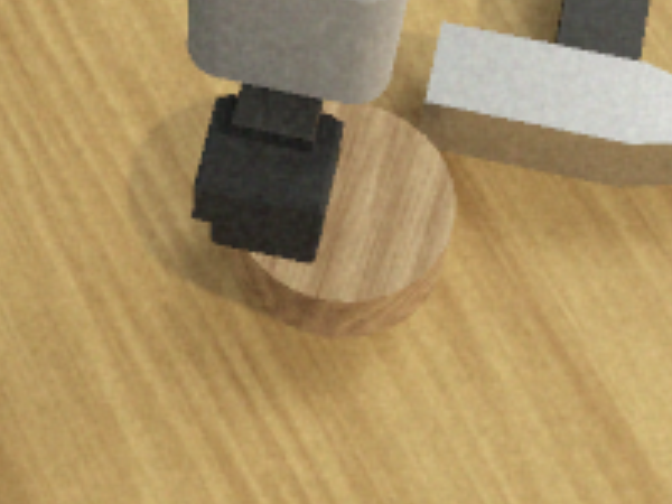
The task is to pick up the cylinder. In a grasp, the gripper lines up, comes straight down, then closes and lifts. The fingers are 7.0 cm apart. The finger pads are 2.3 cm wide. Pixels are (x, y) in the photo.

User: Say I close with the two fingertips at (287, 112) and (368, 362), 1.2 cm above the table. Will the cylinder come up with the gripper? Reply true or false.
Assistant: true
